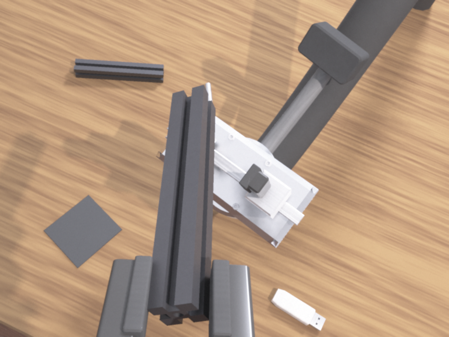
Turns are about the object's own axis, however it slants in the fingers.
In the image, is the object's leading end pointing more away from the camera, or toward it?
Away

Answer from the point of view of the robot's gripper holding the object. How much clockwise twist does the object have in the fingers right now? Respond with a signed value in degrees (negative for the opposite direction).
-26

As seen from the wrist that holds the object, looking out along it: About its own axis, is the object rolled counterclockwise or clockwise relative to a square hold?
Counterclockwise

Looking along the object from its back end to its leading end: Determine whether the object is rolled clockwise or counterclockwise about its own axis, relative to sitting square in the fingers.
Counterclockwise
